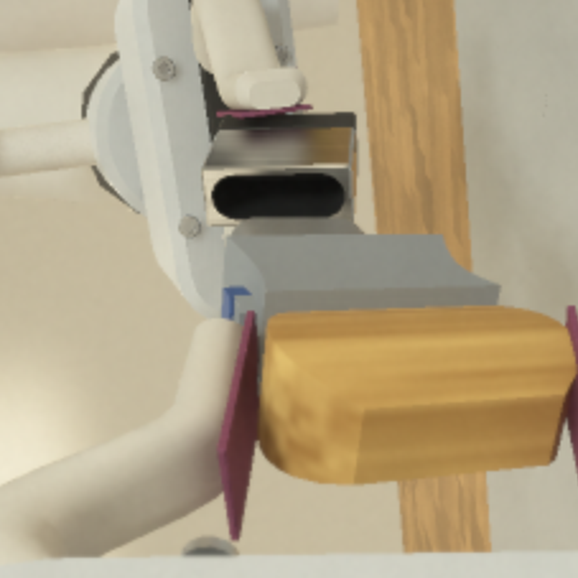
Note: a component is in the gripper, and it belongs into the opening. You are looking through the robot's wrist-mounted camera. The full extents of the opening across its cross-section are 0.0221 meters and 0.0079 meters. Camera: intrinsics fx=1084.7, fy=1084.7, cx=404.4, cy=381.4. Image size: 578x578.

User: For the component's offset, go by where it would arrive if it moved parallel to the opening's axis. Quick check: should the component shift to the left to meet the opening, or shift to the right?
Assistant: It should shift to the left.

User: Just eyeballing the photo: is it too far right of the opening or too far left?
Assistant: It's too far right.

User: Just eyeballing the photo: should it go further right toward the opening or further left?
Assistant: It should go further left.

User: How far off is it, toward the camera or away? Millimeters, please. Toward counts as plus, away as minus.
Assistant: -1 mm

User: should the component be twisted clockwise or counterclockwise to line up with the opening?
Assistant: counterclockwise

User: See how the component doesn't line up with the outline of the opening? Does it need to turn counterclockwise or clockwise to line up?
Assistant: counterclockwise

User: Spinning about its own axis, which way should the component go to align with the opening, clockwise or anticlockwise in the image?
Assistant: It should go anticlockwise.

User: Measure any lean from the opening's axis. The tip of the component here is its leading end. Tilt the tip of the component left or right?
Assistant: Right

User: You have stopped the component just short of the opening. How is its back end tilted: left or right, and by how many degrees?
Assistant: Right, 21°

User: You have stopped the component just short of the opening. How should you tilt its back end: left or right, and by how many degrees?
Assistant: Left, 21°

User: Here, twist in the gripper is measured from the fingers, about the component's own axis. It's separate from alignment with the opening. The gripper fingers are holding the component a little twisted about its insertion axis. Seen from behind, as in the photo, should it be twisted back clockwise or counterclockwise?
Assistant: Counterclockwise

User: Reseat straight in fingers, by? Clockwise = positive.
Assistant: -10°

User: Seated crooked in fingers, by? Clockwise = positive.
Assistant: +10°

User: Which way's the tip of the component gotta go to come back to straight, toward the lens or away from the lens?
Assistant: Toward

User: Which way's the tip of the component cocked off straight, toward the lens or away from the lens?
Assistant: Away

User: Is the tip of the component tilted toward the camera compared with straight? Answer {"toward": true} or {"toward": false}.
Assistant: {"toward": false}
